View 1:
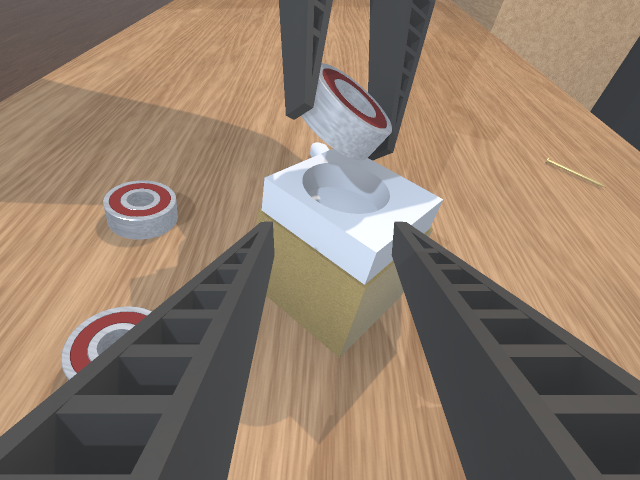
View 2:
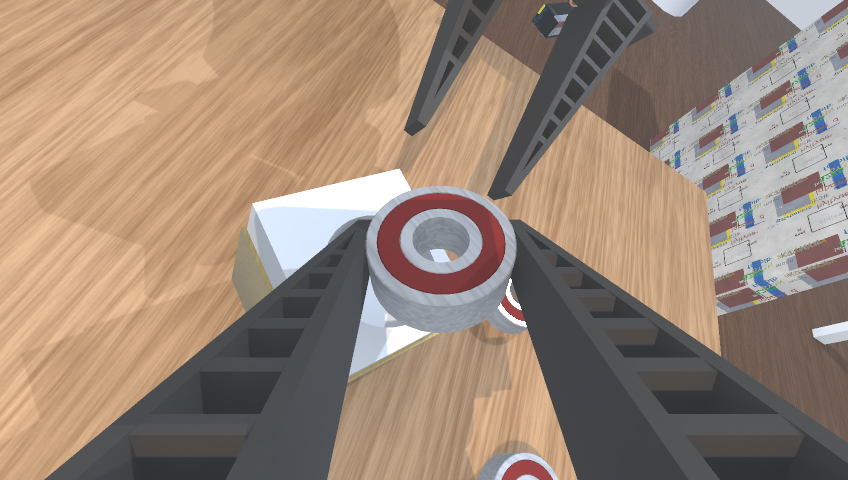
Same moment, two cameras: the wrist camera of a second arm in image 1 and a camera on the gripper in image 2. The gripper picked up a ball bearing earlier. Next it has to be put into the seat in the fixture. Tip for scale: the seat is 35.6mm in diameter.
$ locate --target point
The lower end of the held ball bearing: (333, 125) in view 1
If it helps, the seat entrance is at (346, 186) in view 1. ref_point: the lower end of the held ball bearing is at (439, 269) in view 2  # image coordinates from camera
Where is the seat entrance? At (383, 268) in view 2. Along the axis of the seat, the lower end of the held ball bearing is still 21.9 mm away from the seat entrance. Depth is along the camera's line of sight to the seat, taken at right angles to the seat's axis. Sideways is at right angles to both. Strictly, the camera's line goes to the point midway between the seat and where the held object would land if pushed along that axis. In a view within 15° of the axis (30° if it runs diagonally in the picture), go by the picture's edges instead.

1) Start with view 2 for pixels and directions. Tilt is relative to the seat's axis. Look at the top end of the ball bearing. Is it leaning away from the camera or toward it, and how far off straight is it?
Toward the camera, 9 degrees

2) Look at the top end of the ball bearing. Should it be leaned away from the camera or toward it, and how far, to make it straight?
Away from the camera, 9 degrees

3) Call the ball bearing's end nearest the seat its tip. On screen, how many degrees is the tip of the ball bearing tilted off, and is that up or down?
25°, down

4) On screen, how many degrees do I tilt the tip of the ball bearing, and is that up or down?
25°, up

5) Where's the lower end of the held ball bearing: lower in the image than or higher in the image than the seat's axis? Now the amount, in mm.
10.7 mm lower
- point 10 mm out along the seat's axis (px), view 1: (352, 164)
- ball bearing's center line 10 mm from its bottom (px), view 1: (350, 104)
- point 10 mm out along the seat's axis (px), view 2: (396, 255)
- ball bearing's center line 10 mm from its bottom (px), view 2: (440, 246)
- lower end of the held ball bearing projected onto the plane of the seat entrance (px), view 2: (405, 297)
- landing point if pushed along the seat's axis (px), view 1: (323, 175)
